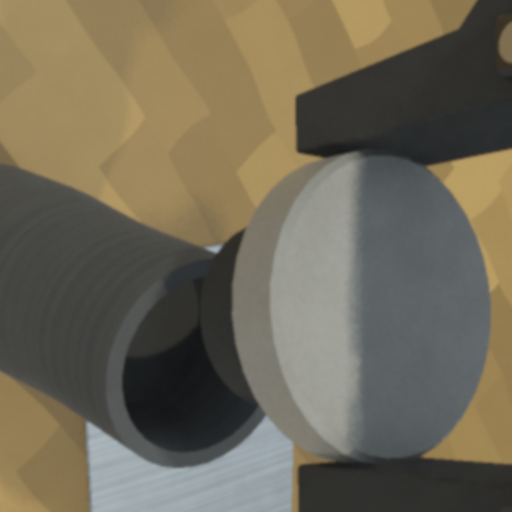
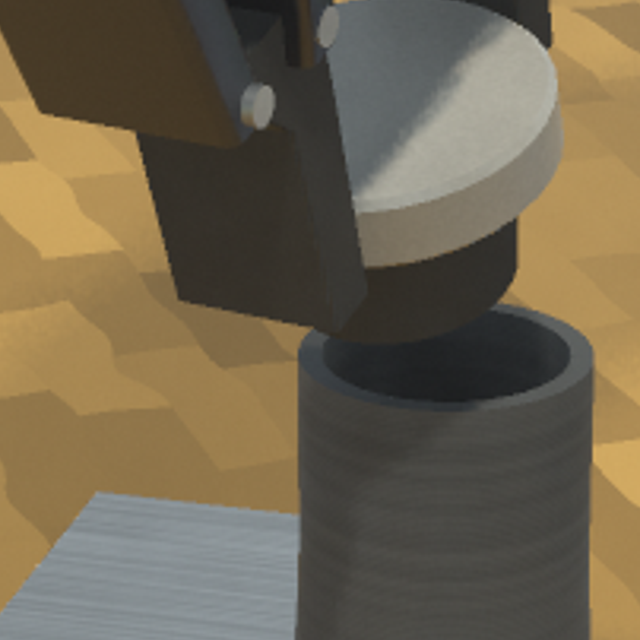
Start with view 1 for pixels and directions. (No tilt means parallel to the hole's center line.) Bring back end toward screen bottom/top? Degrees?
Toward screen bottom, 17°

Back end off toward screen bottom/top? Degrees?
Toward screen top, 17°

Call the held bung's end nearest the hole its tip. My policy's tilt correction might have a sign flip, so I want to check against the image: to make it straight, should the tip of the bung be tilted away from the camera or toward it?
The tip should be tilted toward the camera.

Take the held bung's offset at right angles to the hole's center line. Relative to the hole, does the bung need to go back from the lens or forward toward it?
Back from the lens, 4 mm.

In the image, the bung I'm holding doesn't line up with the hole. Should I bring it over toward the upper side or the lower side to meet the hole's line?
lower

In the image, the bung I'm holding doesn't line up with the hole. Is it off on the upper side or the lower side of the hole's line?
upper
